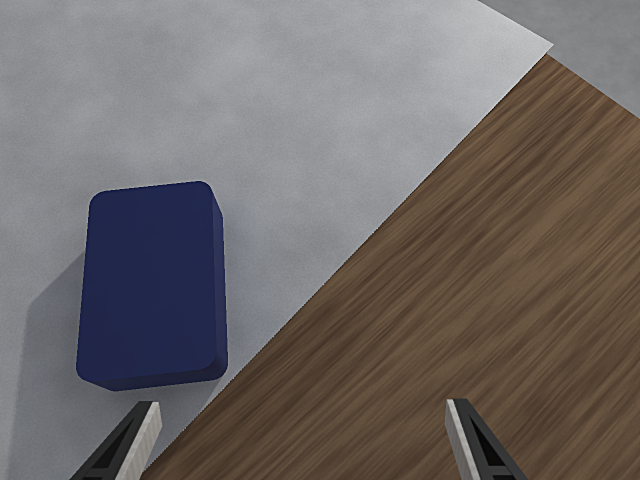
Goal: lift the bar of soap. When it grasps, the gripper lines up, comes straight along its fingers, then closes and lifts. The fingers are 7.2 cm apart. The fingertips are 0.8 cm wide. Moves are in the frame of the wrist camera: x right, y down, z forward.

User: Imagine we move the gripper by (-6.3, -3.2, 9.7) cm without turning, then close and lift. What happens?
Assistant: It's held firmly, and lifts cleanly.
